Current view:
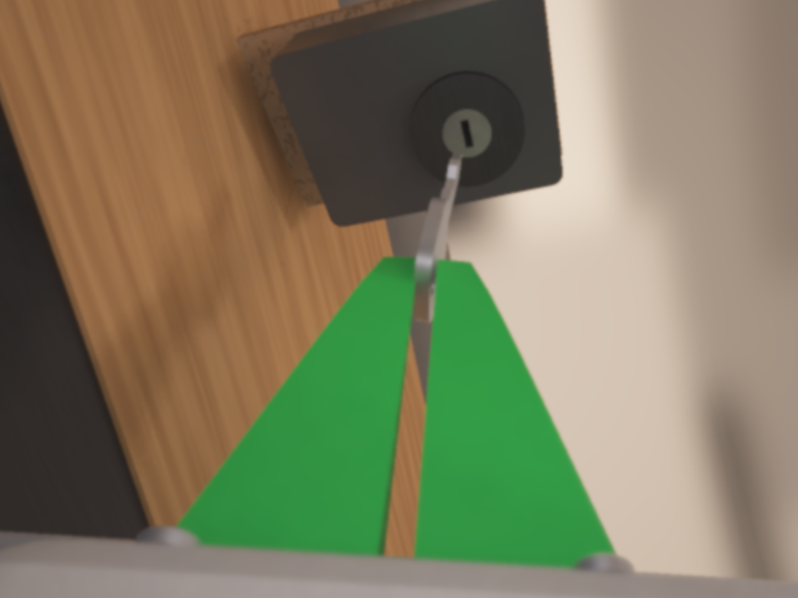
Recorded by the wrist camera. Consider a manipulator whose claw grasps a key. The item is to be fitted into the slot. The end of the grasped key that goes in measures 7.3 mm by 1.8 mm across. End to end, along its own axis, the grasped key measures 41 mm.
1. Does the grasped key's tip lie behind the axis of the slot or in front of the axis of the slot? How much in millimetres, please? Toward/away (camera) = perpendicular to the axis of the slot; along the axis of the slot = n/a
In front, 7.0 mm
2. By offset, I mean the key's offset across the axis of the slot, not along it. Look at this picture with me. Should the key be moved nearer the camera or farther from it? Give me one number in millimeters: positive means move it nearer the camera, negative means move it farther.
-7.0 mm
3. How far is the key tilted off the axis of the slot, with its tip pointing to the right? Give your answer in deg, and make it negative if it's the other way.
8
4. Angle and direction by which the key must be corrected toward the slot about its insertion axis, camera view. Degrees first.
17° counterclockwise
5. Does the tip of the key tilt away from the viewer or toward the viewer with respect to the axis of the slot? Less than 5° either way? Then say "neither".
Toward
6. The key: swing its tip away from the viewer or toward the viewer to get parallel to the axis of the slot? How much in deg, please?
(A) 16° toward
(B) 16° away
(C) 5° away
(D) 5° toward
B
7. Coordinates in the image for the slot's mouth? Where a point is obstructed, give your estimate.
(467, 133)
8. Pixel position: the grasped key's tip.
(457, 157)
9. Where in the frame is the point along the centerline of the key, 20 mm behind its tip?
(441, 221)
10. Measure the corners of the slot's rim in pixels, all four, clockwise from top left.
(459, 121), (468, 119), (473, 146), (465, 148)
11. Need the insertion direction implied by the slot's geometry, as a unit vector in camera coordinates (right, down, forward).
[0.04, -0.64, 0.77]
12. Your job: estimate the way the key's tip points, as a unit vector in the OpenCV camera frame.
[0.17, -0.81, 0.56]
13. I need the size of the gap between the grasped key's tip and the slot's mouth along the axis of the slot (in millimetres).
32.0 mm
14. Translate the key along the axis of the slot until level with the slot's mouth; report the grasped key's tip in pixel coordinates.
(459, 107)
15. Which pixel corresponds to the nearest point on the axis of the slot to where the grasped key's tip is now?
(466, 187)
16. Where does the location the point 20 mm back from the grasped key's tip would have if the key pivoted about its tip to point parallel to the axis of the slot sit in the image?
(455, 199)
